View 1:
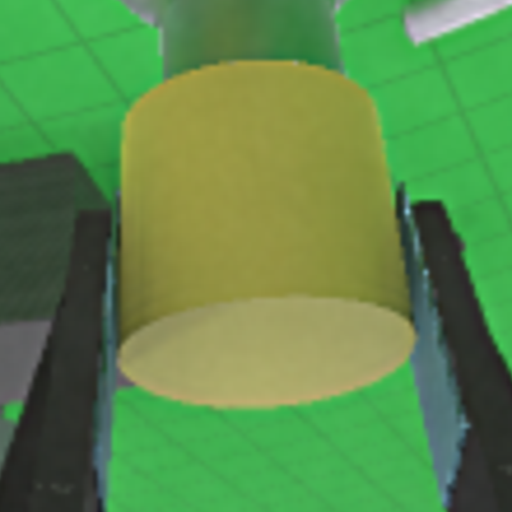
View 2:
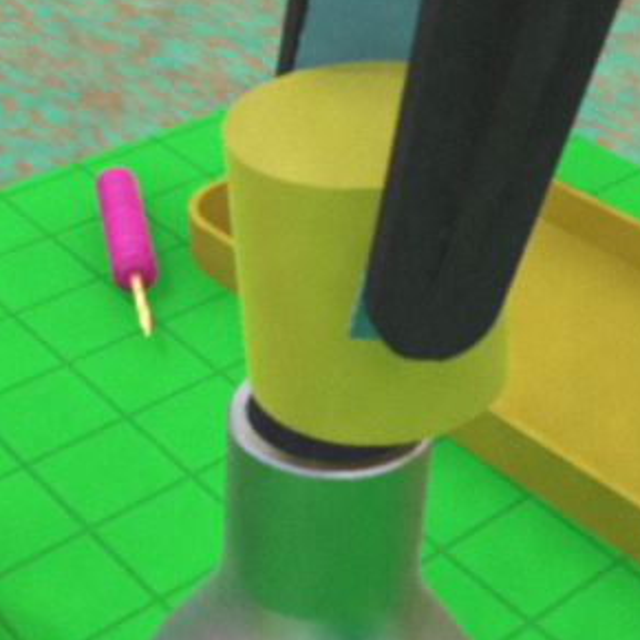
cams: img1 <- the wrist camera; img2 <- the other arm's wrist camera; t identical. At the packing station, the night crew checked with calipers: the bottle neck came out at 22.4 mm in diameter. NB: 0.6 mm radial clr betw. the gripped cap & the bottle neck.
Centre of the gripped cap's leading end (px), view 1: (250, 132)
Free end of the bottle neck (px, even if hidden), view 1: (260, 138)
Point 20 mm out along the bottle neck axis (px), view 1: (274, 270)
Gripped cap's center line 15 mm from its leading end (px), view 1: (259, 242)
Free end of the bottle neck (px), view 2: (331, 410)
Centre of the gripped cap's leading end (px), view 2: (379, 365)
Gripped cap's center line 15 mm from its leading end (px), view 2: (373, 245)
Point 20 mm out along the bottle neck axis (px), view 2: (342, 246)
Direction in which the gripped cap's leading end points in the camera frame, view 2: [0.02, 0.84, 0.54]
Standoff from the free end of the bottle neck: 3.9 mm
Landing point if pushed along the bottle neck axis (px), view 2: (376, 395)
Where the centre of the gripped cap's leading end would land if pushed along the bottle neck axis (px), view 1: (248, 108)
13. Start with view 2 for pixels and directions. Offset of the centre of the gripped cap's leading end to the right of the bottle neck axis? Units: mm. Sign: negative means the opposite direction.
4.7
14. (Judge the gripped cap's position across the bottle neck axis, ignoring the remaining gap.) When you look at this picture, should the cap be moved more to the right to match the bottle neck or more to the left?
left
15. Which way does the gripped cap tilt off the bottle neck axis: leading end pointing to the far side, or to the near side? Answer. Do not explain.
Far side
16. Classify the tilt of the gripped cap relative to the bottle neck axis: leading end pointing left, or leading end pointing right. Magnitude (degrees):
6.3° right
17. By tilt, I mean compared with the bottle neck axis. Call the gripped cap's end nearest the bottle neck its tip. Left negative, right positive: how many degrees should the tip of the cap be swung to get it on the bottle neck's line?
-6.3°
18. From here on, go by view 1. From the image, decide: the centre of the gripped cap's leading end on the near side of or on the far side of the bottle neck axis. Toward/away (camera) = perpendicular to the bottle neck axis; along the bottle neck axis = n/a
Near side
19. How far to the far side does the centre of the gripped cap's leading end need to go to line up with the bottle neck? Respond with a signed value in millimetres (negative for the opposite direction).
5.8
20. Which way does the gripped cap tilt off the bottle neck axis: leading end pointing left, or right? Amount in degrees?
1.1° right
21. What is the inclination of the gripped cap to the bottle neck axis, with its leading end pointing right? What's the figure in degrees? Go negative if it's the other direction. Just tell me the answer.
1.1
